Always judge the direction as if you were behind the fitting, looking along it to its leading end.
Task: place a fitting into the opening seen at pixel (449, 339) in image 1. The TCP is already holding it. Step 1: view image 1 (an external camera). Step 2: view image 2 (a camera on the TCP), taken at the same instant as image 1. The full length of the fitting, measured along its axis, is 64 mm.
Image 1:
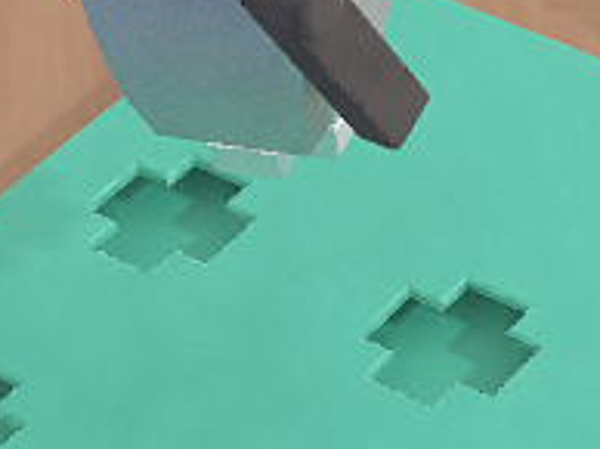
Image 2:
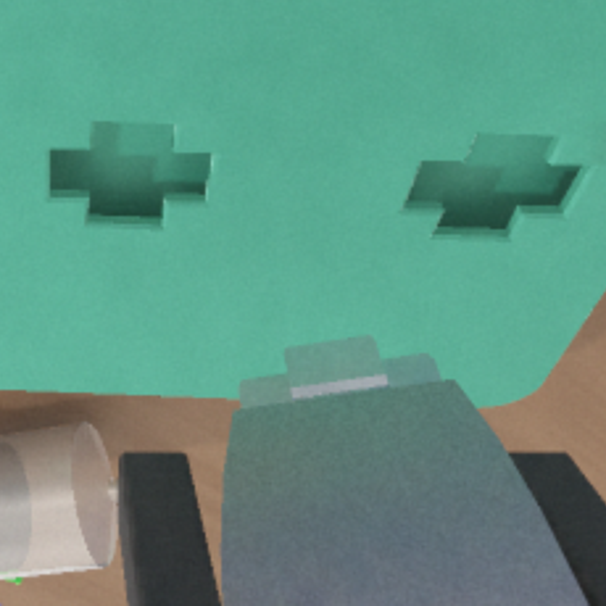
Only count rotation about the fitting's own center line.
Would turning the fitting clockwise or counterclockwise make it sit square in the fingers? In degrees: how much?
Clockwise, 17°
